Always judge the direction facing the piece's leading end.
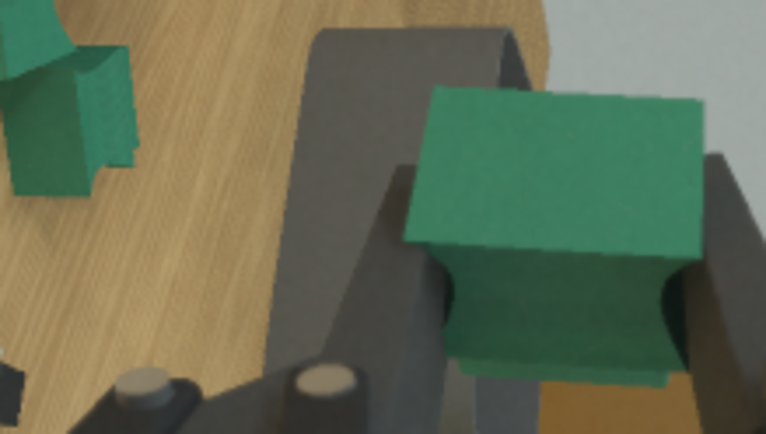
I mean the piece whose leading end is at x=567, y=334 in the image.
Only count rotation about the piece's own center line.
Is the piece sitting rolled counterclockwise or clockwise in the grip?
Counterclockwise
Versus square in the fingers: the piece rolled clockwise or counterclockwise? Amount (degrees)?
7 degrees counterclockwise
